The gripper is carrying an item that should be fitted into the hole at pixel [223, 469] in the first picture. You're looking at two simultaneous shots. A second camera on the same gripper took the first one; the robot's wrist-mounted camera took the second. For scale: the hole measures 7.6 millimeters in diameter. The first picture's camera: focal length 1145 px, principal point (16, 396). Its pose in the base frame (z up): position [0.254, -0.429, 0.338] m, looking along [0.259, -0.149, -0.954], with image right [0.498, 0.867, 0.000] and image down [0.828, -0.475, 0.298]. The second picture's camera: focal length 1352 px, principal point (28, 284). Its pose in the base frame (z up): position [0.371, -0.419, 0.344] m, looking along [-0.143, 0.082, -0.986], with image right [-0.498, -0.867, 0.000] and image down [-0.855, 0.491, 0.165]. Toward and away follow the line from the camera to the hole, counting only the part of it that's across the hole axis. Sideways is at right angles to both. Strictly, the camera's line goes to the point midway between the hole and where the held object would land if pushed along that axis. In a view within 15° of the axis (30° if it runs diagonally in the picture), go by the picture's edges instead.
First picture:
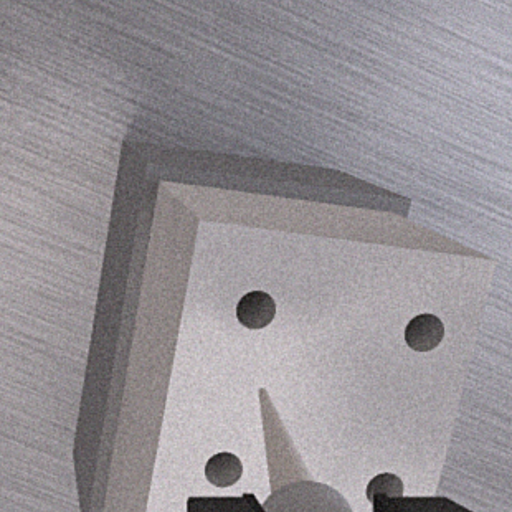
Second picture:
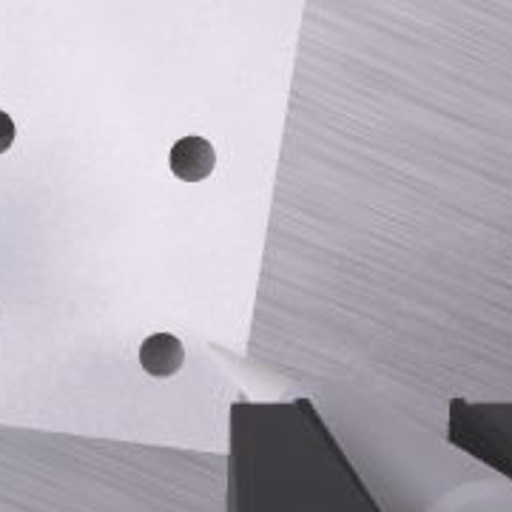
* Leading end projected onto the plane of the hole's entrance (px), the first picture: (232, 348)
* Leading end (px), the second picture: (210, 346)
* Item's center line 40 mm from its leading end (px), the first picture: (293, 488)
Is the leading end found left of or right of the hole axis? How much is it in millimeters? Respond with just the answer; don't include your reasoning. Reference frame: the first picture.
Right, 13 mm
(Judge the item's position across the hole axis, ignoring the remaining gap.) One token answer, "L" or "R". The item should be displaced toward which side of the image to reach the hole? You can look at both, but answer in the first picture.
L
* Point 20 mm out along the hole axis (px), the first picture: (242, 509)
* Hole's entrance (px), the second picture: (192, 158)
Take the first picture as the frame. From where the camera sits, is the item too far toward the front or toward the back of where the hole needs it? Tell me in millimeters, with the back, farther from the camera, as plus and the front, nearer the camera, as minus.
-21 mm
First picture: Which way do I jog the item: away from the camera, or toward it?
away
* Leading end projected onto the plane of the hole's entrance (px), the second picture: (187, 310)
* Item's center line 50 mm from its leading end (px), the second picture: (318, 429)
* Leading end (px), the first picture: (262, 391)
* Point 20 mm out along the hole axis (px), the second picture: (208, 169)
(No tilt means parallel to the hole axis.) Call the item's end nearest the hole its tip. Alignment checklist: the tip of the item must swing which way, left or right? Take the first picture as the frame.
left
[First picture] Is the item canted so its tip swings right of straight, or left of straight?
Right
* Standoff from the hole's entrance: 28 mm
